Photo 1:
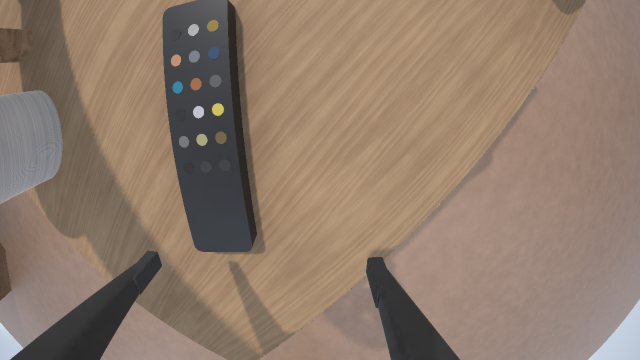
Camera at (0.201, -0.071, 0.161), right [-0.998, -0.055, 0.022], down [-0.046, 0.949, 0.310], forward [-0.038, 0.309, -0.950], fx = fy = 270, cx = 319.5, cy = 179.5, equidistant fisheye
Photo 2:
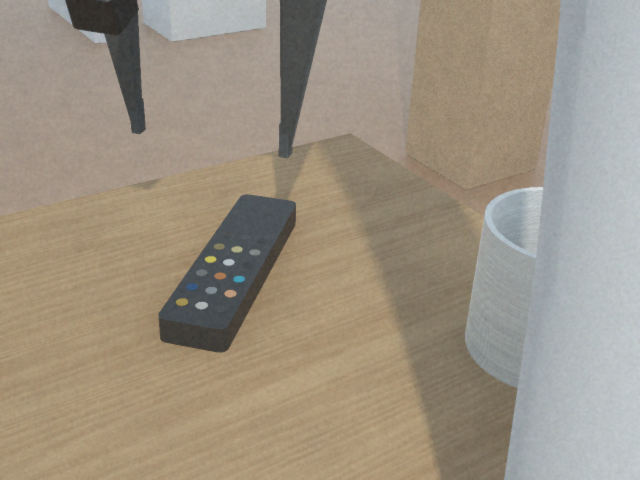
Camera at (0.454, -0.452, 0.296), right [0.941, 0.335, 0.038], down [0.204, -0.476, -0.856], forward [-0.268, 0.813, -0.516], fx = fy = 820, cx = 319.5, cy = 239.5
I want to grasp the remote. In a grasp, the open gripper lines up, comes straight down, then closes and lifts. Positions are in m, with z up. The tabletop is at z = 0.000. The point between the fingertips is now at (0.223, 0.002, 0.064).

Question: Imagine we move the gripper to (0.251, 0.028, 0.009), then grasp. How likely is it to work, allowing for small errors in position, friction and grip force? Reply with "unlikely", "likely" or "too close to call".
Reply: too close to call

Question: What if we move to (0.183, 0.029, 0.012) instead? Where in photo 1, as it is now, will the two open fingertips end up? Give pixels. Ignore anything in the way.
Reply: (259, 254) and (405, 251)

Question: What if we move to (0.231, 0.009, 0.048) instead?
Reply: (165, 251) and (344, 257)

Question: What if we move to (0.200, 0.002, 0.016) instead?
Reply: (228, 220) and (389, 218)
